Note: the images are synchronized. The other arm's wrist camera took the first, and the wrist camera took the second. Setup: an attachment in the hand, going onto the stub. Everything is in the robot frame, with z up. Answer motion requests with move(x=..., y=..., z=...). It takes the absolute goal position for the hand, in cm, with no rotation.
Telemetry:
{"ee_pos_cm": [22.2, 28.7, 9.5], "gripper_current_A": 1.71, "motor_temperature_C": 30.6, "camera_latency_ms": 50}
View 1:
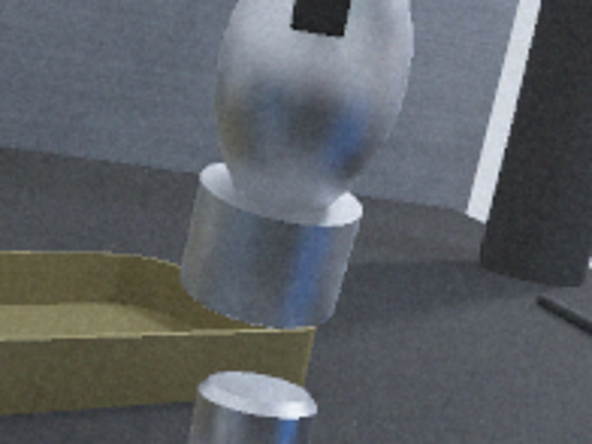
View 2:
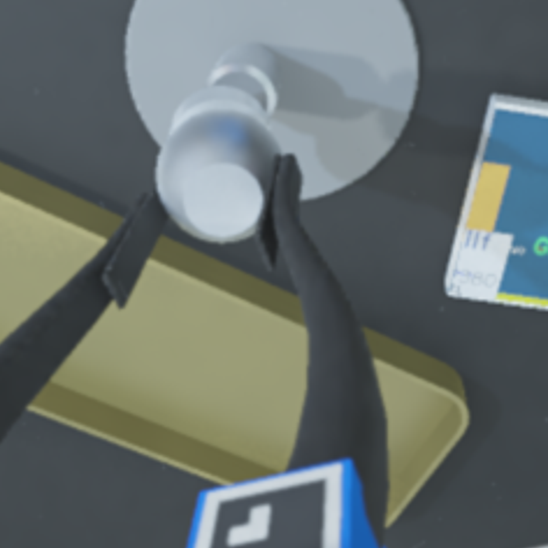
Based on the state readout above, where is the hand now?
[22.2, 28.7, 9.5]
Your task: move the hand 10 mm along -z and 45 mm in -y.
move(x=22.2, y=24.2, z=8.5)
